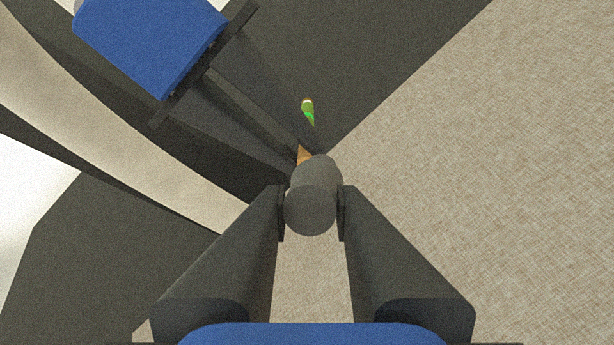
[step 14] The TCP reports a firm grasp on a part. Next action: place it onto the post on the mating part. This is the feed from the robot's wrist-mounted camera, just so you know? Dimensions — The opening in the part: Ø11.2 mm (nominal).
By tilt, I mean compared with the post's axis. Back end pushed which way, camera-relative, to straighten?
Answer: Away from the camera.
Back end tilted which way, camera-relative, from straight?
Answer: Toward the camera.
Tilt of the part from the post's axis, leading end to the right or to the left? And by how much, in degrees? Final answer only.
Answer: Right, 5 degrees
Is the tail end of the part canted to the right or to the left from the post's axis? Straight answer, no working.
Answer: Left
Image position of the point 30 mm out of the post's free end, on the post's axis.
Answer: [305, 185]
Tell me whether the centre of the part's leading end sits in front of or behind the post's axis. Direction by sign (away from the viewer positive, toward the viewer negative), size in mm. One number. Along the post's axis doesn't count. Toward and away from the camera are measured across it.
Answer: 1
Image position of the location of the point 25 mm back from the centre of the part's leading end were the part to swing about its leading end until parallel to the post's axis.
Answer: [322, 187]
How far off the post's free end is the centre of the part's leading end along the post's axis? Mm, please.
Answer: 7 mm
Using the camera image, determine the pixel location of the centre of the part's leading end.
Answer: [321, 169]
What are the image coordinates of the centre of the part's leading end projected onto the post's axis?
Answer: [305, 168]
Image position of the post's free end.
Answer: [305, 164]
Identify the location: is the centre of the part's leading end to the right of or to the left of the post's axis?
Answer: Right
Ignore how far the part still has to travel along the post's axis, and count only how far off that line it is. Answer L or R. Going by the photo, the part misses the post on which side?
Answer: R
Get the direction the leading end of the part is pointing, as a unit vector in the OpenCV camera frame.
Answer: [0.10, -0.23, 0.97]
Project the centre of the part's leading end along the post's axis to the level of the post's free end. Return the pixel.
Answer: [320, 165]
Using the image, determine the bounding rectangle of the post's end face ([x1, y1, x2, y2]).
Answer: [297, 156, 314, 172]
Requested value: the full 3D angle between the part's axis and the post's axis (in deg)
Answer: 11 degrees
